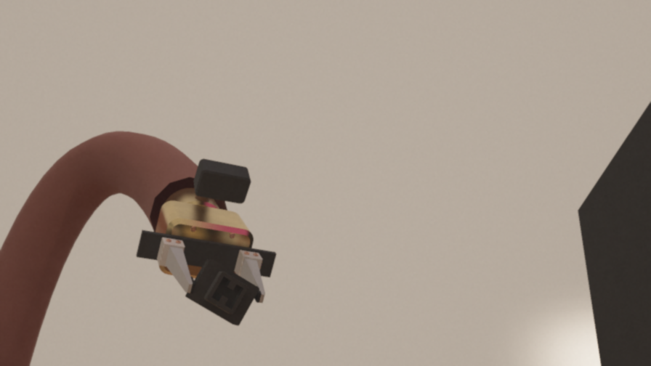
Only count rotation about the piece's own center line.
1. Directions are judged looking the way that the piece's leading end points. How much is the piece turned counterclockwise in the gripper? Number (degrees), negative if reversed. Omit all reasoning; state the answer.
+21.8
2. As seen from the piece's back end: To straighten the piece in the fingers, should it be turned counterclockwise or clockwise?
Clockwise
